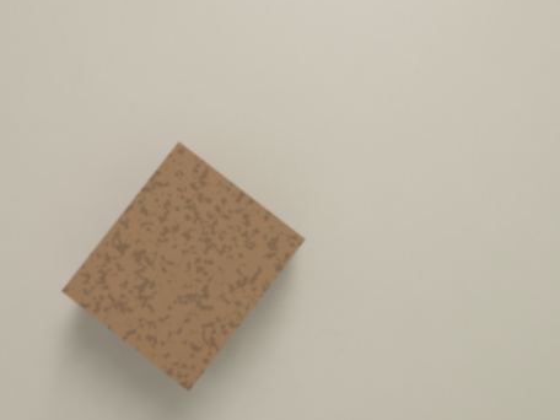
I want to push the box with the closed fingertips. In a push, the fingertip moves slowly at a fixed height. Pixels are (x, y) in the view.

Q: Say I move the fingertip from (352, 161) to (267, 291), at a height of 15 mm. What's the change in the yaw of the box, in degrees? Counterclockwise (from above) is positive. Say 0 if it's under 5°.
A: -34
